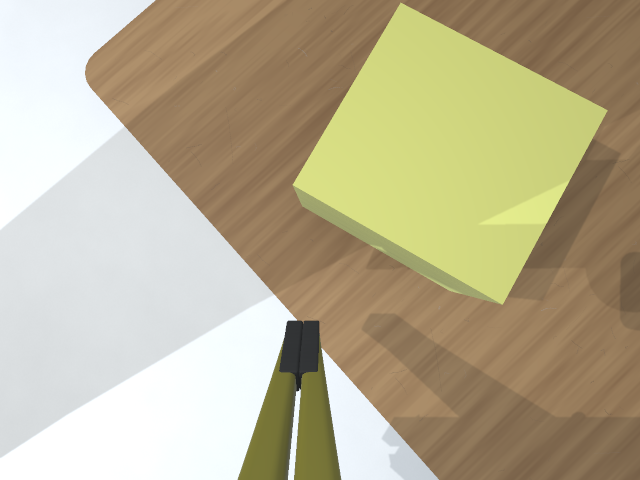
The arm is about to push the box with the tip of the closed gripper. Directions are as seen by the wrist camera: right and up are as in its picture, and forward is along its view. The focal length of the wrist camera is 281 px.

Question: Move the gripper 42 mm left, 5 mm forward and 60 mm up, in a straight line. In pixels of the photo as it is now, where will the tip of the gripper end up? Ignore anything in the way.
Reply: (211, 194)

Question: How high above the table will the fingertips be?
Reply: 41 mm

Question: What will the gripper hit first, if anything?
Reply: Nothing
